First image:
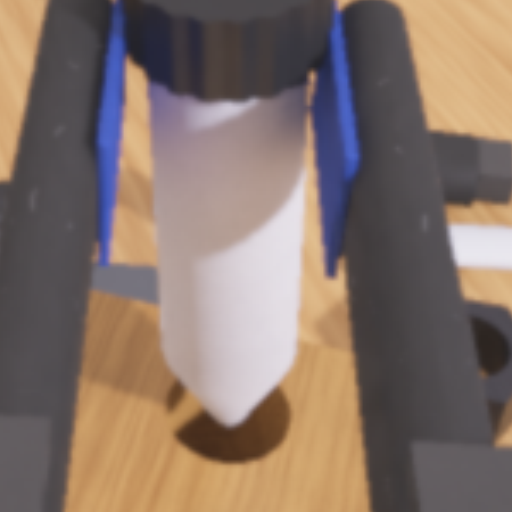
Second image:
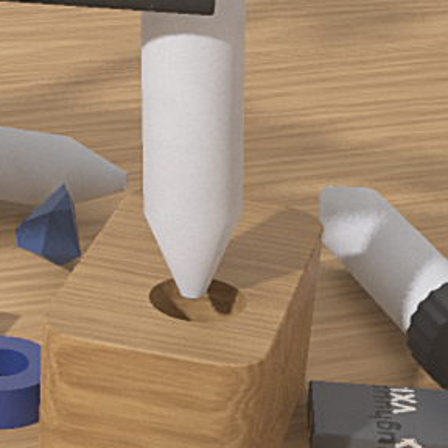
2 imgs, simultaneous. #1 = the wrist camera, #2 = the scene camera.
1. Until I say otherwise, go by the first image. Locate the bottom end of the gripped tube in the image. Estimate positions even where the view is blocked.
[228, 411]
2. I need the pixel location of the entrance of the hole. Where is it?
[227, 410]
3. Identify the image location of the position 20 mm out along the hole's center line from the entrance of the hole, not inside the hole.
[234, 343]
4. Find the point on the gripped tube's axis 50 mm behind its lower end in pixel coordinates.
[228, 242]
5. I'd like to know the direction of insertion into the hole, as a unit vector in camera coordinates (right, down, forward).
[-0.01, 0.80, 0.60]
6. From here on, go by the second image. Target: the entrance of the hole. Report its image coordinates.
[197, 299]
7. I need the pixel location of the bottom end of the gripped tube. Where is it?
[193, 293]
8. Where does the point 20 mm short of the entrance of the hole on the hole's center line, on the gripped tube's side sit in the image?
[203, 228]
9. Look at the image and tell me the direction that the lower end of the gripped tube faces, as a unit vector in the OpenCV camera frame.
[0.00, 0.87, 0.49]
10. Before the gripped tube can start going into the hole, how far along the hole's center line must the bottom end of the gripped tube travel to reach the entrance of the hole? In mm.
1.6 mm
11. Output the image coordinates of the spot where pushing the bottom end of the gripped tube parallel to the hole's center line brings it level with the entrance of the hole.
[192, 298]
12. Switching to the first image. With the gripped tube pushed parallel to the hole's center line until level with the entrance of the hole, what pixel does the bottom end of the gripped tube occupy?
[228, 416]
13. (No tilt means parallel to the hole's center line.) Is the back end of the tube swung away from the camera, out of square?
No
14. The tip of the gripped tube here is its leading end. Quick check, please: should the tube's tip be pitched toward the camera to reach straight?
Yes
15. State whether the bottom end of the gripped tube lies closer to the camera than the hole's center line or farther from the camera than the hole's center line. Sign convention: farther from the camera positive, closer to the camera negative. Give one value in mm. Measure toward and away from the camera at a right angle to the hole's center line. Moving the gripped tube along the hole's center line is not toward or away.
-1.3
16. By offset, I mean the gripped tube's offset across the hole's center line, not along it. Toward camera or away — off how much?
1.3 mm toward the camera.
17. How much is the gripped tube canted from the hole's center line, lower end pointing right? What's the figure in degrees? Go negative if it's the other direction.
+3.6
